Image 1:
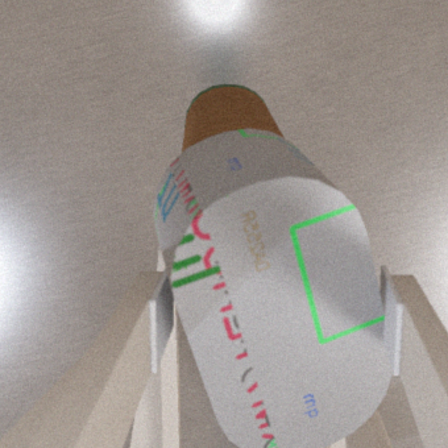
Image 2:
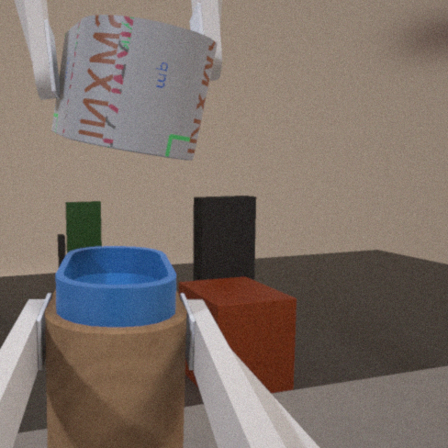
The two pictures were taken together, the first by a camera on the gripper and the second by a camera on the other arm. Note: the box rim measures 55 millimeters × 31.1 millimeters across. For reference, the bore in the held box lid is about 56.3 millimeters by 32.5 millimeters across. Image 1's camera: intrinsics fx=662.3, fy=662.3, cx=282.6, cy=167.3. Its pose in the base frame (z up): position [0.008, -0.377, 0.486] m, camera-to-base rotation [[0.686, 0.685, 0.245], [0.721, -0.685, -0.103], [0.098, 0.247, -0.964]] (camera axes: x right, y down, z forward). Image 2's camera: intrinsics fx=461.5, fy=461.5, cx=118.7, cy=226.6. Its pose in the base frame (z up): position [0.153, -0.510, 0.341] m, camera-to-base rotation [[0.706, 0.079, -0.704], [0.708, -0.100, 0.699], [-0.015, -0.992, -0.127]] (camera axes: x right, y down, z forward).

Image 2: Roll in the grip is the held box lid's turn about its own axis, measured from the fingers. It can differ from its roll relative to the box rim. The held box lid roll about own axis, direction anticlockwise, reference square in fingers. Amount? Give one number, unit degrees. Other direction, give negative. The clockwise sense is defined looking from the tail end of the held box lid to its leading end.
14.7
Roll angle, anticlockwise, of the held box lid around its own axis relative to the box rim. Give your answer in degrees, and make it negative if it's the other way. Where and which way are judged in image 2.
15.9
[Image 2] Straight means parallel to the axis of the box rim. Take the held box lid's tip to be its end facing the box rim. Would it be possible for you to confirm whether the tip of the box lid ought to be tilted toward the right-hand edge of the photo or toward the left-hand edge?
It ought to be tilted toward the right-hand edge.
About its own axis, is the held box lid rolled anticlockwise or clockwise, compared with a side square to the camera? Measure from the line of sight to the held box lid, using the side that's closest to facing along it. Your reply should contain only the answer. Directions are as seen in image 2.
anticlockwise
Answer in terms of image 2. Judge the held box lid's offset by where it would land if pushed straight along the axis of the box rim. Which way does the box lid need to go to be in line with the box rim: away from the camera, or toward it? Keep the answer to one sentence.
It needs to go toward the camera.
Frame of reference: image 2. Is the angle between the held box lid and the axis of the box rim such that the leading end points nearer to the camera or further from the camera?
further
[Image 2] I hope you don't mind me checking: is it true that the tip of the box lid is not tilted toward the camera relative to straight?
Yes
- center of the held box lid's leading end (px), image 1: (252, 256)
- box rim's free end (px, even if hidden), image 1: (243, 248)
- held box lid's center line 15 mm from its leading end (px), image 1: (270, 289)
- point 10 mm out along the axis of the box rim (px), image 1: (245, 262)
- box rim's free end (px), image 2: (116, 262)
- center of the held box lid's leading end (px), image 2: (116, 144)
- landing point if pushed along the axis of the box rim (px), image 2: (115, 255)
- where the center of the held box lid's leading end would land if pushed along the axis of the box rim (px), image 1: (243, 208)
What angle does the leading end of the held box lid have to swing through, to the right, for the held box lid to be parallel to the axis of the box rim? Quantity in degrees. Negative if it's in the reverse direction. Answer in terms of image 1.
8.7
